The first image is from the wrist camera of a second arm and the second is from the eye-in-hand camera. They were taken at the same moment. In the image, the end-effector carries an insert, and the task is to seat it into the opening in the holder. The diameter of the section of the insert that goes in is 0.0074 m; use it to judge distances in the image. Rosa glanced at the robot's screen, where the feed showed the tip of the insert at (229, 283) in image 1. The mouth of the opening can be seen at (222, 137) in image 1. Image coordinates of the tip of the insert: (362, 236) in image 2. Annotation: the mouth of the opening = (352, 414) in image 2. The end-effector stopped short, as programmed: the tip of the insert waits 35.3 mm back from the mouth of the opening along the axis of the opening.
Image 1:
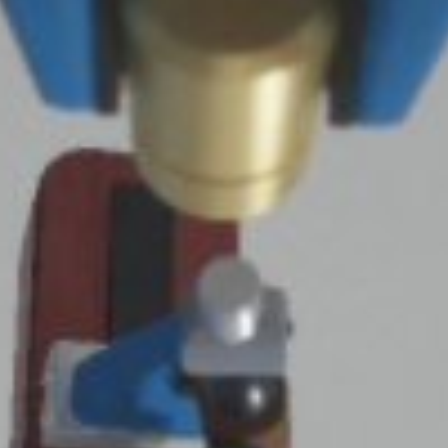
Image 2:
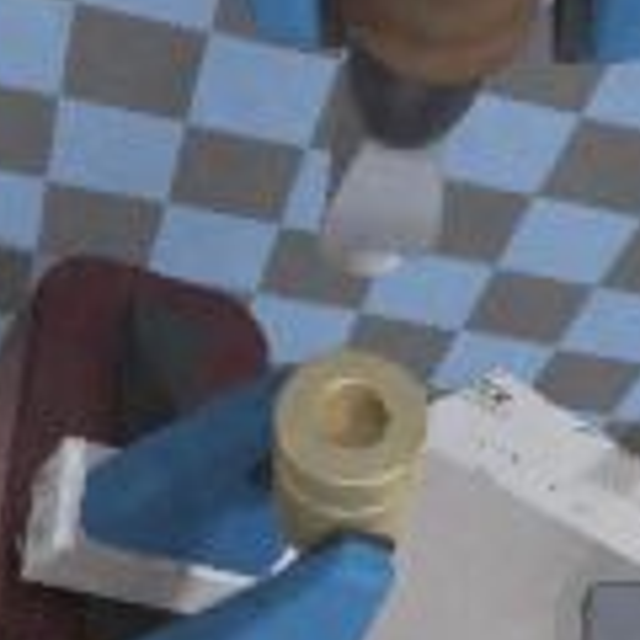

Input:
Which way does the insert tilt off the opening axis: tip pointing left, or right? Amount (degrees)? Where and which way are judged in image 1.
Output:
Left, 5.1°

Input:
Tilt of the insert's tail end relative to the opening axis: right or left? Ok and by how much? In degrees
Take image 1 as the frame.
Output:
Right, 5.1°

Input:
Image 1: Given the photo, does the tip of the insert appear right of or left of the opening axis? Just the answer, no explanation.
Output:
Right

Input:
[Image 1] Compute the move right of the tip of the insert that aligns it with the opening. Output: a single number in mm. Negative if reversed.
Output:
-1.6

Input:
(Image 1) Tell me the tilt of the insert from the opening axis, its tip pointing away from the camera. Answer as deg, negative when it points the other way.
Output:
5.5

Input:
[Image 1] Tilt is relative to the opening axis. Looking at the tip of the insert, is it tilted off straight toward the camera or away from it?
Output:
Away
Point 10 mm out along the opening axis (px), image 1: (220, 188)
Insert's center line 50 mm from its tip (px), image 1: (247, 441)
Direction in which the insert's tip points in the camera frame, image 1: [-0.06, -0.33, -0.94]
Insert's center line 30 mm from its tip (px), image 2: (429, 17)
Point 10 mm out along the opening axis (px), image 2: (357, 367)
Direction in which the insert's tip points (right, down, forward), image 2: [-0.19, 0.30, 0.93]
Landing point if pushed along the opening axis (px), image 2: (344, 428)
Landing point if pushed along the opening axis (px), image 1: (241, 130)

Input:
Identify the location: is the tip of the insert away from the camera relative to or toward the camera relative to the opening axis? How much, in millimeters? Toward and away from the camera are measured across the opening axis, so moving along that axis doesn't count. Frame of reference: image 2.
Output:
Toward, 1.7 mm
